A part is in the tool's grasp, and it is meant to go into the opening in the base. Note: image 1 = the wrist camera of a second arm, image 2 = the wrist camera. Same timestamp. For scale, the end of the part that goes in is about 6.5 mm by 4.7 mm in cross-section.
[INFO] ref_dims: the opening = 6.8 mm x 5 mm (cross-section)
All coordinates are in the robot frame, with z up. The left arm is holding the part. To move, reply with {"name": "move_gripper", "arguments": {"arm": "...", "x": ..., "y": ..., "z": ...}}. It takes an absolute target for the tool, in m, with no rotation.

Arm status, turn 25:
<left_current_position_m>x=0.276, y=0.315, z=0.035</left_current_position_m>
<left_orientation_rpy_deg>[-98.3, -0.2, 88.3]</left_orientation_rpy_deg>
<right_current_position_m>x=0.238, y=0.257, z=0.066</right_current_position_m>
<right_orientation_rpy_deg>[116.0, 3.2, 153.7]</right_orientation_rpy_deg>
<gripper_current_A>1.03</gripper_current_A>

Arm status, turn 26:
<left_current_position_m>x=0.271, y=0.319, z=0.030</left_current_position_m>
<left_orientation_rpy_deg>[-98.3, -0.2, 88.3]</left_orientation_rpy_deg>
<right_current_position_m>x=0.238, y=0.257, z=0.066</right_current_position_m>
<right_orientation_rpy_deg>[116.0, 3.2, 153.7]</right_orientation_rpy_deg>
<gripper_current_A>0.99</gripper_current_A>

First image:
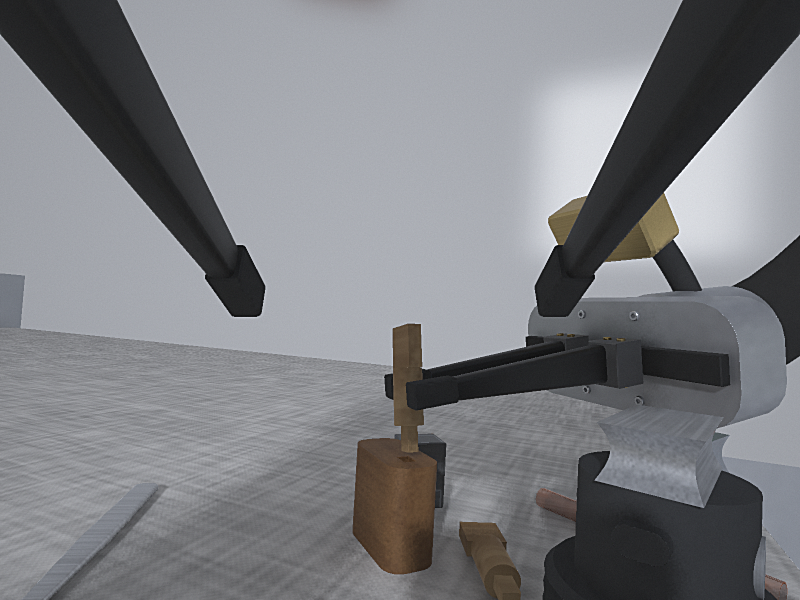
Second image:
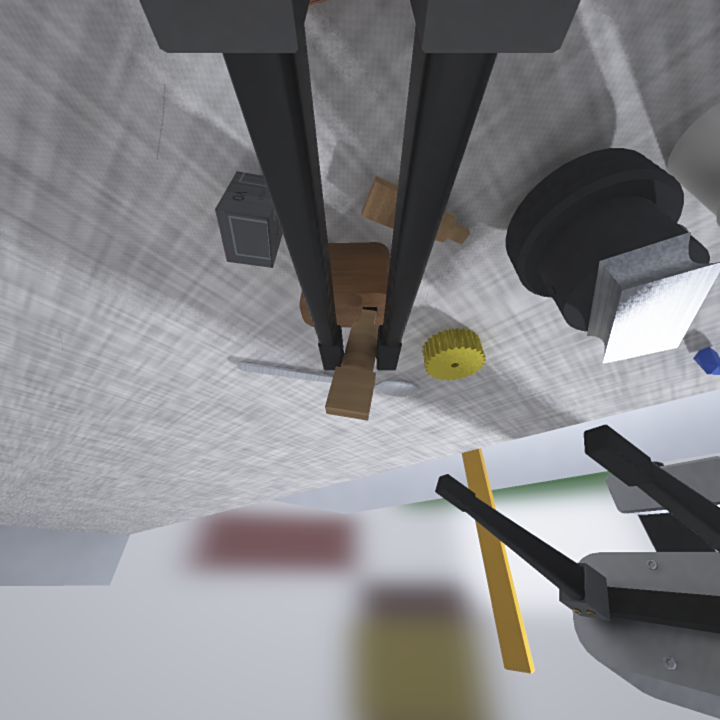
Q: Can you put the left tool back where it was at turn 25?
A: {"name": "move_gripper", "arguments": {"arm": "left", "x": 0.276, "y": 0.315, "z": 0.035}}
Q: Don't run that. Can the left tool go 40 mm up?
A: {"name": "move_gripper", "arguments": {"arm": "left", "x": 0.271, "y": 0.319, "z": 0.070}}
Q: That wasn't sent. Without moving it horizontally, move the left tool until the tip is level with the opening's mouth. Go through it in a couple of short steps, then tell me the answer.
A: Now at x=0.271, y=0.319, z=0.030
Move by x=0.000, y=0.000, z=-0.003
x: 0.271 + 0.000 = 0.271
y: 0.319 + 0.000 = 0.319
z: 0.030 - 0.003 = 0.027
Answer: {"name": "move_gripper", "arguments": {"arm": "left", "x": 0.271, "y": 0.319, "z": 0.027}}
